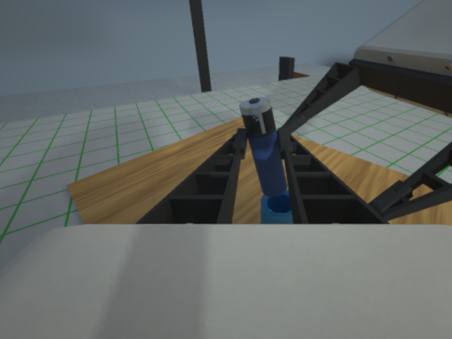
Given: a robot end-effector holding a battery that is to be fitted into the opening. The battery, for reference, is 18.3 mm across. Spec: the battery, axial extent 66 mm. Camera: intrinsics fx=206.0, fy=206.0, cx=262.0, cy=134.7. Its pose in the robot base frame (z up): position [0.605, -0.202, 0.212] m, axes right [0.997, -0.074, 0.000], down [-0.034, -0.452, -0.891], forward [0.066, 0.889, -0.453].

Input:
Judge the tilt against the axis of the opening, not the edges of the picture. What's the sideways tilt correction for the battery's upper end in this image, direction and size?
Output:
Right, 12°

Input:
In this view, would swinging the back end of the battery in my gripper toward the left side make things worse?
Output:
Yes

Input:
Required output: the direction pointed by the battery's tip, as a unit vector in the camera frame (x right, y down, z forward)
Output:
[0.20, 0.87, 0.45]

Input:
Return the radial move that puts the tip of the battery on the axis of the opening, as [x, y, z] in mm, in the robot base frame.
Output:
[3.5, -4.8, 0.0]

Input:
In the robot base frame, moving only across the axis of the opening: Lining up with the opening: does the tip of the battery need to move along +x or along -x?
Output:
+x

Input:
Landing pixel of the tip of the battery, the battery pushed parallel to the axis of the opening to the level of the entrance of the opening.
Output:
[274, 196]

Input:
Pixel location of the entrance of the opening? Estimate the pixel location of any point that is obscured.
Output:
[280, 201]

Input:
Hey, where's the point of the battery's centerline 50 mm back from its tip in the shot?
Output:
[259, 125]

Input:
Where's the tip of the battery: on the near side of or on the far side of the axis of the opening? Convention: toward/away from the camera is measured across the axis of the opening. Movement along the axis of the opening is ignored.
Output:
Far side

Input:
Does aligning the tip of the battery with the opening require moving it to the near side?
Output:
Yes

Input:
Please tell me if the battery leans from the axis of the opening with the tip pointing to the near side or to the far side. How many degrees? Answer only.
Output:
Far side, 1°

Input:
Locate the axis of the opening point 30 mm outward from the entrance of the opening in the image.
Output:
[281, 166]

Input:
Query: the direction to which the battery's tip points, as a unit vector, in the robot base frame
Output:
[0.20, -0.01, -0.98]

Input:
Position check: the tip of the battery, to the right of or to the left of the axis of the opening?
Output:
Left

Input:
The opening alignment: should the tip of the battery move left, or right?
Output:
Right

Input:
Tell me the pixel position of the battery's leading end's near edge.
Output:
[274, 197]

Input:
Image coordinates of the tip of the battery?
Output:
[274, 188]

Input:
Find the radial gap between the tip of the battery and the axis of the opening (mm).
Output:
6 mm
